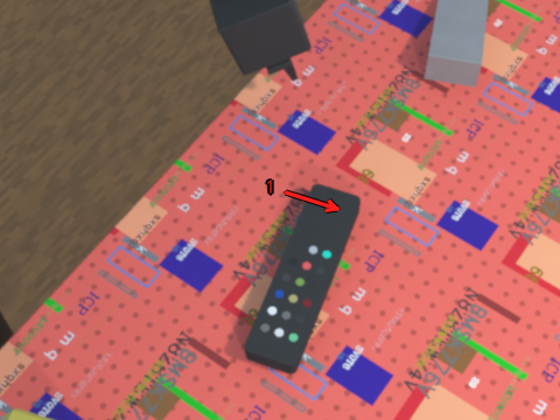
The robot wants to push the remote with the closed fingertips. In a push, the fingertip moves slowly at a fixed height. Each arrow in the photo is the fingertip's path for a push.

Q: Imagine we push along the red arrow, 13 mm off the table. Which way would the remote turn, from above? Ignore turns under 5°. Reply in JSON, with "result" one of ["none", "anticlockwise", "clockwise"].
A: {"result": "clockwise"}
